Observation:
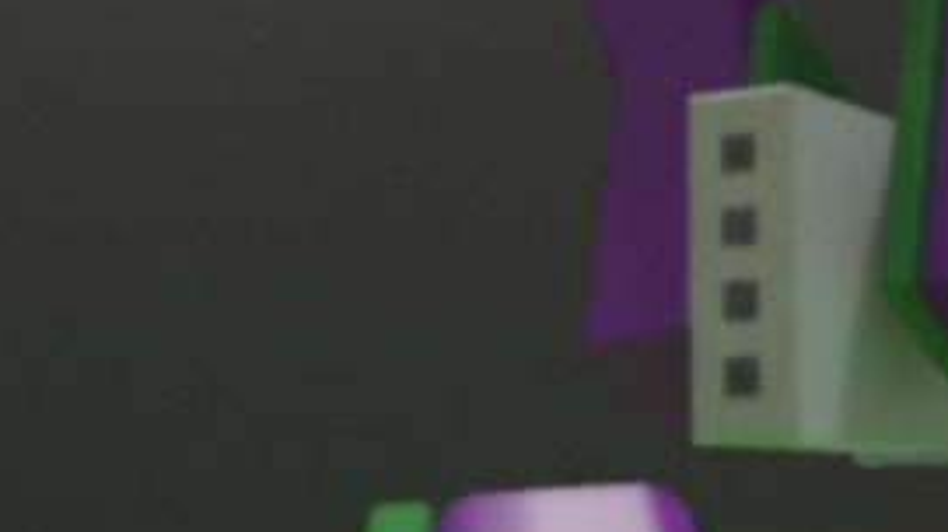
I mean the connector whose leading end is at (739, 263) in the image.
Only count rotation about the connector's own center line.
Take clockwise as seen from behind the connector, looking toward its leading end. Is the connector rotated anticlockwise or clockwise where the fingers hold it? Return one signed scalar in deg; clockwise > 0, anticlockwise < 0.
-6
